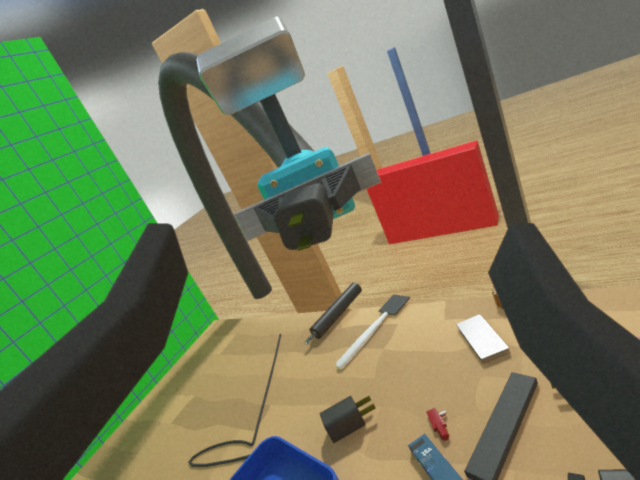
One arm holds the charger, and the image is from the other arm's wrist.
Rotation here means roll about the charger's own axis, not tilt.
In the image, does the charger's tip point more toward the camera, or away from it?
Toward
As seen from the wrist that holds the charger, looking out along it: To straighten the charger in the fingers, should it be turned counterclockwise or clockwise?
Clockwise
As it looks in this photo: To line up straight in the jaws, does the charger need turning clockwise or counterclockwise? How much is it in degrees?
5.9° counterclockwise
